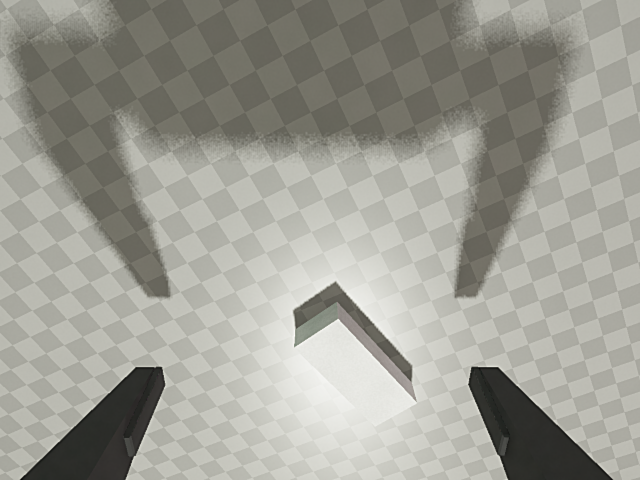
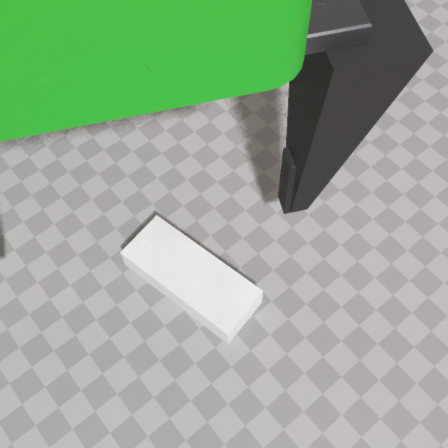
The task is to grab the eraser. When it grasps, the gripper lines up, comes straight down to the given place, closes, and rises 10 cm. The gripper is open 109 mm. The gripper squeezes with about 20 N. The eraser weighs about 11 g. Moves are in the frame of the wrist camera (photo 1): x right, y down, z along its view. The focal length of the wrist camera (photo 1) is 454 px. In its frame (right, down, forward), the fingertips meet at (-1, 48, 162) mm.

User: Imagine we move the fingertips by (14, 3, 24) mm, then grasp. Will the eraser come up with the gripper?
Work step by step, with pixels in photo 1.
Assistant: Open fingertips: (218, 365) and (484, 364)
Their height above the table: 5 mm
Way in: clear.
The fingers overlap it by 7 mm from their tips.
Width at the pads: 33 mm
Once gripped, the pads press on it about 10° from head-on.
Weight: about 11 g
Center of mass: (356, 366), 0 mm horizontally from the middle of where it's gripped
The pads can hold that.
Answer: Yes.

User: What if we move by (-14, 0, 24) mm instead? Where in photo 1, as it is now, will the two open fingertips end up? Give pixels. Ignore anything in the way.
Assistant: (150, 357) and (415, 357)
